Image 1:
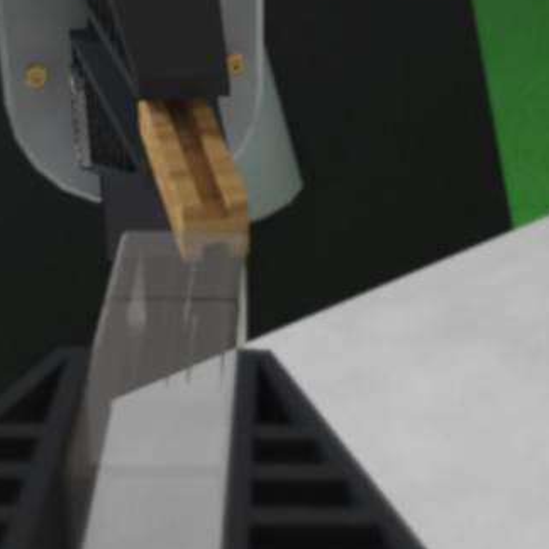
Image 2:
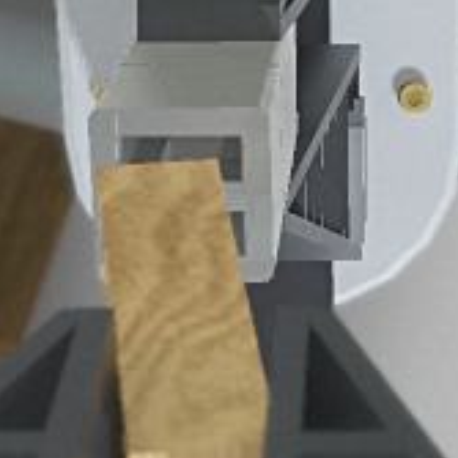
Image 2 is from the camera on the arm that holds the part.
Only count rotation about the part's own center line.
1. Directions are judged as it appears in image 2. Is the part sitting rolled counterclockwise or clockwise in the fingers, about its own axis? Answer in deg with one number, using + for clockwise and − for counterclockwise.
1

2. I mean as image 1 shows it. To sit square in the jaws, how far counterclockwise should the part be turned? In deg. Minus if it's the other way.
-1
